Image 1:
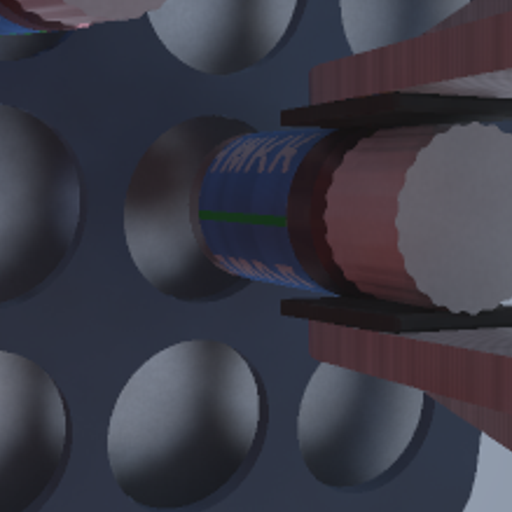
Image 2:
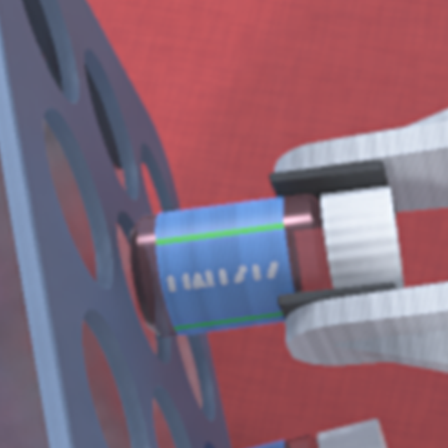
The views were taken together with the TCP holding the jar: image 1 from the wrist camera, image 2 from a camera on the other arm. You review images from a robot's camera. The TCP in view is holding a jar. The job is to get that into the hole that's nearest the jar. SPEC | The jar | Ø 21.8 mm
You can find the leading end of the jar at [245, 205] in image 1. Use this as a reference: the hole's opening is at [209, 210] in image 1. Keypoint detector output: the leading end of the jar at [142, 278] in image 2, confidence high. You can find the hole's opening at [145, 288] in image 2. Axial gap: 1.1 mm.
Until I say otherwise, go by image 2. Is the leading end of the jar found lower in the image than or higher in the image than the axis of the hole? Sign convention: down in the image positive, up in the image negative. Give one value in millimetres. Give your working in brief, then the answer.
Leading end at [142, 278], hole at [145, 288]
Gap along the axis ≈ 1.1 mm
Pushed straight in, it lands at [136, 280]
Its miss has a component of 9.6 px up in the image
Scale that way ≈ 5.64 px/mm
Offset = 9.6 / 5.64 = 1.7 mm
Answer: -1.7
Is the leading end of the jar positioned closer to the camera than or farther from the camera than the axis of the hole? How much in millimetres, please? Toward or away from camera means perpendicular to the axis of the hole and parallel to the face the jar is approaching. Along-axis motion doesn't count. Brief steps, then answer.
Image 2: leading end at [142, 278], hole at [145, 288]
Image 1: leading end at [245, 205], hole at [209, 210]
Let g be the gap along the axis, d the offset away from image 2's camera, and s the offset downward in image 2
s ≈ -1.7 mm
In image 2 it looks 0.1 mm out along the axis: 0.98 g + 0.18 d = 0.1
In image 1 it looks 5.1 mm out along the axis: 0.54 g - 0.65 d - 0.54 s = 5.1
Solving: g = 1.1 mm, d = -5.5 mm
Answer: closer, 5.5 mm
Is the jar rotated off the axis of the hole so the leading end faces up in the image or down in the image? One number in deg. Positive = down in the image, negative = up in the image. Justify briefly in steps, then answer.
Leading end at [142, 278]
30 mm back along its center line: [311, 256]
If it were straight, that would be at [307, 237]
The difference has a component of 19.3 px down in the image
At about 5.67 px/mm, that's 19.3 / 5.67 = 3.4 mm
Its tail end leans asin(3.4 / 30) = 7° that way, so its leading end points up in the image
Answer: -7
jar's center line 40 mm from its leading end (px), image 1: [436, 216]
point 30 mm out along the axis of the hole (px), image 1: [338, 245]
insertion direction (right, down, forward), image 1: [-0.36, -0.15, 0.92]
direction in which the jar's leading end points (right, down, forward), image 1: [-0.33, -0.04, 0.94]
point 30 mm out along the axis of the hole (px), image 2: [305, 247]
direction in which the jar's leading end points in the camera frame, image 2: [-0.99, 0.14, -0.04]
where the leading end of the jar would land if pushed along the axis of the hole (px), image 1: [241, 204]
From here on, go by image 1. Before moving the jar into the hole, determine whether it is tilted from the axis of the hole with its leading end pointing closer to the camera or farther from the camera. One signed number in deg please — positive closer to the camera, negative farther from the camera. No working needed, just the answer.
-3
